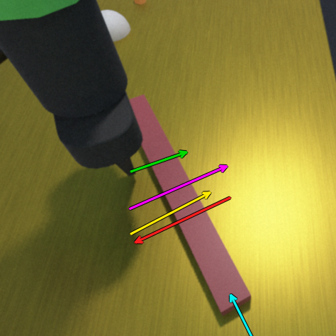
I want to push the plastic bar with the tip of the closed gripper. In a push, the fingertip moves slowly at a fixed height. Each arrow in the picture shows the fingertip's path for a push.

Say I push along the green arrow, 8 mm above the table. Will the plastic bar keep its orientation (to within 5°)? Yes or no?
No
